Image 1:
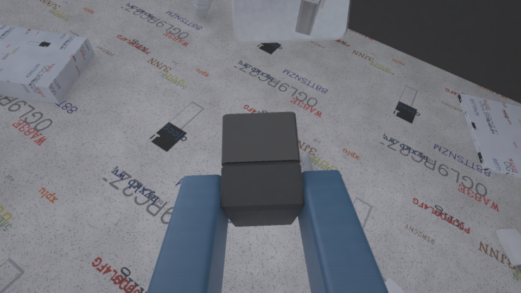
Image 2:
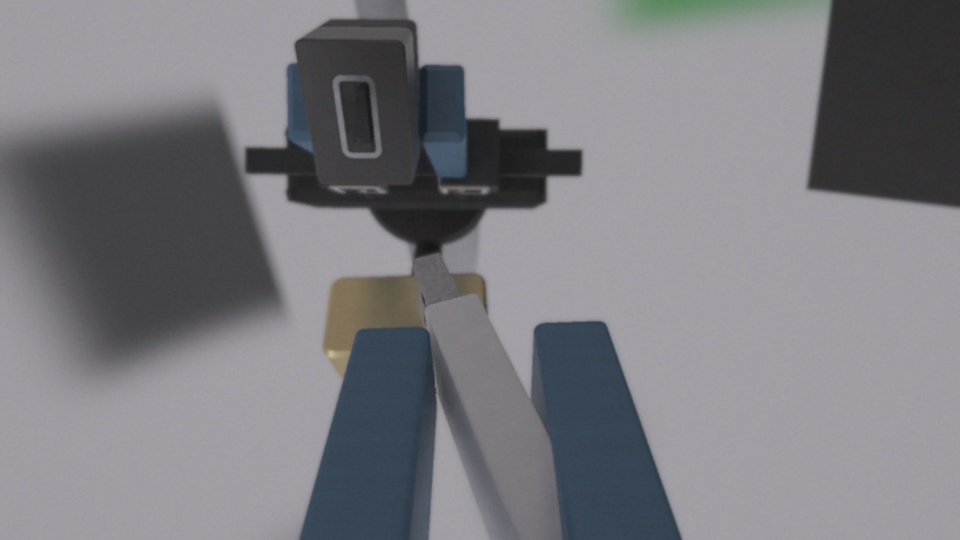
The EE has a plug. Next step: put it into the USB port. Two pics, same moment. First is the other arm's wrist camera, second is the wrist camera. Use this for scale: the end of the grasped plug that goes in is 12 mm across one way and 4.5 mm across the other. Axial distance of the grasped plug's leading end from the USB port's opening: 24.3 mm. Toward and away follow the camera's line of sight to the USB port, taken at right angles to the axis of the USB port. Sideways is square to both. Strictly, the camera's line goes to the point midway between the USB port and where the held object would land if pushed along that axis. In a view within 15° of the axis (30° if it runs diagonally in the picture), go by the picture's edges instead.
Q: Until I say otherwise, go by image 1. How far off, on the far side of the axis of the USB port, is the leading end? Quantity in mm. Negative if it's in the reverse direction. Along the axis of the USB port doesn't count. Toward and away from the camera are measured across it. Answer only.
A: -16.9

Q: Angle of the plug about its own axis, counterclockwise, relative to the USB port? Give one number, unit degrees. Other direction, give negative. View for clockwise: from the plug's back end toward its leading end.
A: 2.4

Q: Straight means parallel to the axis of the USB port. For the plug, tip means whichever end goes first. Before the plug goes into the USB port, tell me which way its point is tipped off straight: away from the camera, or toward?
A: Away

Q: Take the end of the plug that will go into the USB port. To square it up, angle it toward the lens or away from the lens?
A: Toward the lens

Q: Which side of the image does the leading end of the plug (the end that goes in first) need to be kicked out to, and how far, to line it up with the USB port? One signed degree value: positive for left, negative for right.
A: -20.9°

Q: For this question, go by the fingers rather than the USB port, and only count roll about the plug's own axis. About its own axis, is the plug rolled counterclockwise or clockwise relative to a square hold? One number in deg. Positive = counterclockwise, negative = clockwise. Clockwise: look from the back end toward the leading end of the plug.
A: -1.9

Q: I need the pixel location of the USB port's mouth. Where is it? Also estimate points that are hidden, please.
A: (259, 135)

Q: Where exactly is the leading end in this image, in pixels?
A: (305, 19)

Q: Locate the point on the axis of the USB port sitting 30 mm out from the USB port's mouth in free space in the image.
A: (256, 54)

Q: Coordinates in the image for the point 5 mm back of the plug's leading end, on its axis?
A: (310, 4)

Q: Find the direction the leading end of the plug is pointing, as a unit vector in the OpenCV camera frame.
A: [-0.31, 0.93, -0.22]

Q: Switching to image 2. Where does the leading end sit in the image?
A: (428, 282)

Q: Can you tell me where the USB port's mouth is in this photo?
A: (358, 118)

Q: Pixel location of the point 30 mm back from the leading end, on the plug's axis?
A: (500, 451)

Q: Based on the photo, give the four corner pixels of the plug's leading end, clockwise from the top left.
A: (411, 258), (440, 251), (443, 303), (417, 310)

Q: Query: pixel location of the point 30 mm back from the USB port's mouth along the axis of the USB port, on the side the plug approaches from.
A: (315, 191)

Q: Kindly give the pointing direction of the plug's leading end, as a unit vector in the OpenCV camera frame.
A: [-0.35, -0.66, 0.66]

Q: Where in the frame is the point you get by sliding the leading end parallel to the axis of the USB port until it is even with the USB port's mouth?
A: (436, 211)

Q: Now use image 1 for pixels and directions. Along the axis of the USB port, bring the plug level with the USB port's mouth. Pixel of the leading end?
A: (316, 96)
